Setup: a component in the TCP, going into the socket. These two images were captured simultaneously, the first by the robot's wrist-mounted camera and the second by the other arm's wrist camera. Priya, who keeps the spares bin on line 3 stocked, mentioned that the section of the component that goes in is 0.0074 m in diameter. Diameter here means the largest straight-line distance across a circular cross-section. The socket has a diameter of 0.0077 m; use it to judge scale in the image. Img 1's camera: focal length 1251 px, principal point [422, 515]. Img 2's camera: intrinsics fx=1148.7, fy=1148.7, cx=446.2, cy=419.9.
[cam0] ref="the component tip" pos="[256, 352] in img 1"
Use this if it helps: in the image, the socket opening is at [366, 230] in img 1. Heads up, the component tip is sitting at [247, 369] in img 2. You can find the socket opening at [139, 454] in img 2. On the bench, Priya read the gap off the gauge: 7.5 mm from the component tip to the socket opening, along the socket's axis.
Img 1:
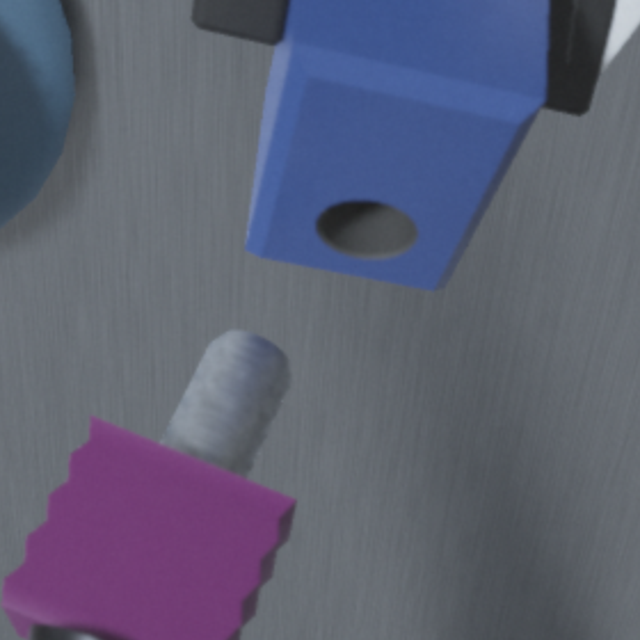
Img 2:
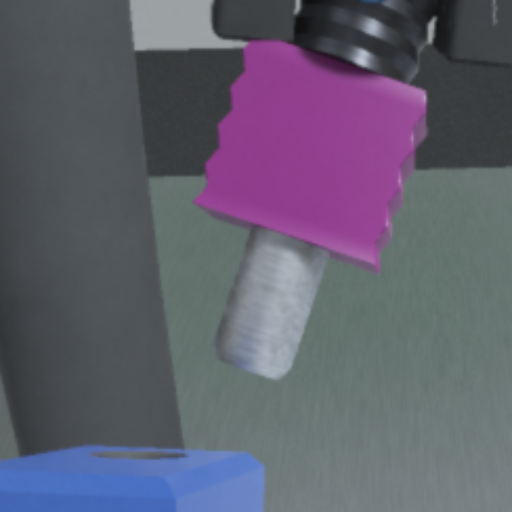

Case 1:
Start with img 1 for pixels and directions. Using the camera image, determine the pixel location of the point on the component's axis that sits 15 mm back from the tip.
[181, 506]
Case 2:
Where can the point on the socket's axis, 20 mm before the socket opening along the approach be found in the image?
[345, 459]
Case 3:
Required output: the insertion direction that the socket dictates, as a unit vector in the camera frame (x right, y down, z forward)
[0.06, -0.93, 0.37]
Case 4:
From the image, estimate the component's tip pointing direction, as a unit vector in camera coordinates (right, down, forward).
[0.34, -0.86, 0.37]
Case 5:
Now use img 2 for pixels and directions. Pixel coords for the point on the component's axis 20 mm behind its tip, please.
[316, 163]
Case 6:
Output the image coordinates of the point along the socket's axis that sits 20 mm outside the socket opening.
[143, 218]
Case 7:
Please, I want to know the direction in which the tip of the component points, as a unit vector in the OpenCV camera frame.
[-0.32, 0.95, 0.03]
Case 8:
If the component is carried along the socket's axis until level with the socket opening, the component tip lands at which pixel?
[245, 449]
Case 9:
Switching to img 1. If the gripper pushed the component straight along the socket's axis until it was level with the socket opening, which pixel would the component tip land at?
[266, 275]
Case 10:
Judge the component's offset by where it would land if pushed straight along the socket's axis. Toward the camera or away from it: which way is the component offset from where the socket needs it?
Away
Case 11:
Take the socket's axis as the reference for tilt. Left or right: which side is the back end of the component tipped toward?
Left
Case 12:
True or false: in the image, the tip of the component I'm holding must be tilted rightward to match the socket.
False
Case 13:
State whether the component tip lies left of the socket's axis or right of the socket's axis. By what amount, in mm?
7.8 mm left
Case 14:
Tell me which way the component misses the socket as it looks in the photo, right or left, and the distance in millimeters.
Left, 7.8 millimeters
